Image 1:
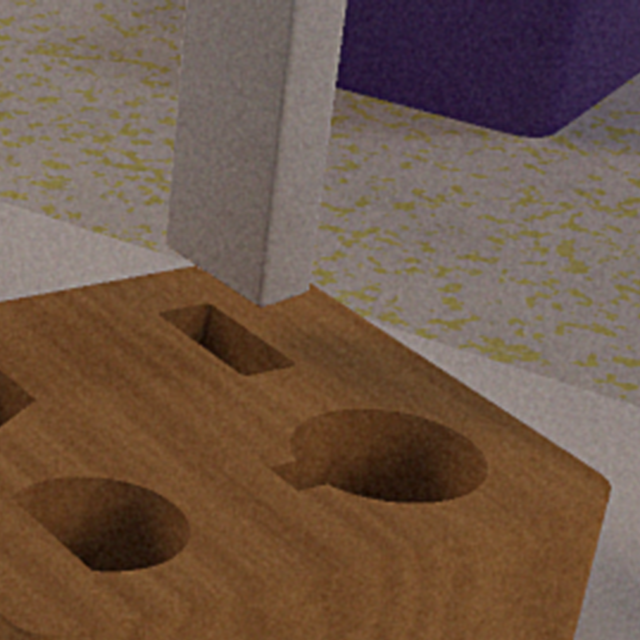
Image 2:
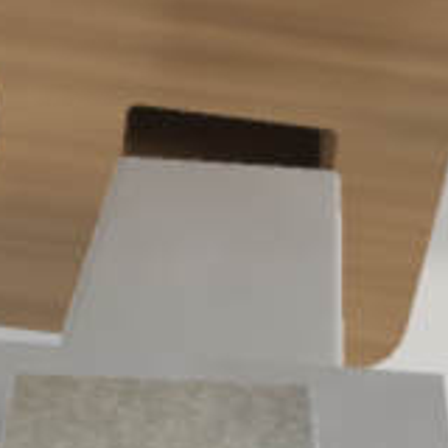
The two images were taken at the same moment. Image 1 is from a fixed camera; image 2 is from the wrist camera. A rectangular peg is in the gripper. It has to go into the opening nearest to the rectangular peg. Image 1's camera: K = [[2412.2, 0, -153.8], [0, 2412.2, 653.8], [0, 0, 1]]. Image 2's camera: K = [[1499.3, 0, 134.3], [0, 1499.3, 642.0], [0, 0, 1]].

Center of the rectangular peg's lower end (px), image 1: (235, 270)
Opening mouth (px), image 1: (225, 338)
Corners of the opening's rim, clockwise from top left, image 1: (155, 312), (209, 302), (298, 365), (243, 376)
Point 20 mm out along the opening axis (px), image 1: (238, 250)
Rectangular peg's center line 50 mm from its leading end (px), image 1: (260, 42)
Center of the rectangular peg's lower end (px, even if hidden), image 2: (226, 206)
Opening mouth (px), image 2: (227, 160)
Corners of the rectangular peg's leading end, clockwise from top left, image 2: (126, 161), (332, 176), (323, 250), (123, 235)
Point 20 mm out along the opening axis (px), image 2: (225, 221)
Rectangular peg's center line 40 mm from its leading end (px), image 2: (208, 325)
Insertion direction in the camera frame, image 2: [0.06, -0.67, 0.74]
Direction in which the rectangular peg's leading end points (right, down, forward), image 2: [0.10, -0.60, 0.79]
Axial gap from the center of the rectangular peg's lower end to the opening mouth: 15.6 mm
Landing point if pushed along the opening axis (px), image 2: (227, 160)
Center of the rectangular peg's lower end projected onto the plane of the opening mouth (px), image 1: (225, 338)
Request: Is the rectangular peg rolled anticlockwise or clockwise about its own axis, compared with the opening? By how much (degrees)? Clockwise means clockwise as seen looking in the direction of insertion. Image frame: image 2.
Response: Anticlockwise, 4.6 deg
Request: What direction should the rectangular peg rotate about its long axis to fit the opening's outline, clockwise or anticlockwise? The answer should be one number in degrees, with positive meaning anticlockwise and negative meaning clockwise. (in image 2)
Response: -4.6
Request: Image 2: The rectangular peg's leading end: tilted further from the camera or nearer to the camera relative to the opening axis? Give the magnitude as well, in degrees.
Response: Further, 5.1 deg
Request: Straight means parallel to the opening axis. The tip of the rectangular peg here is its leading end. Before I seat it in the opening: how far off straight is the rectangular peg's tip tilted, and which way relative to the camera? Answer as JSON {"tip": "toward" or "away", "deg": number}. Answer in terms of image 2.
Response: {"tip": "away", "deg": 5.1}
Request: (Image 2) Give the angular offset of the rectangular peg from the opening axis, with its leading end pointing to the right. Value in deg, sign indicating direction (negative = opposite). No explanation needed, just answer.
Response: 2.4
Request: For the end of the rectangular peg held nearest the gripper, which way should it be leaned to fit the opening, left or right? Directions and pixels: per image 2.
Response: right
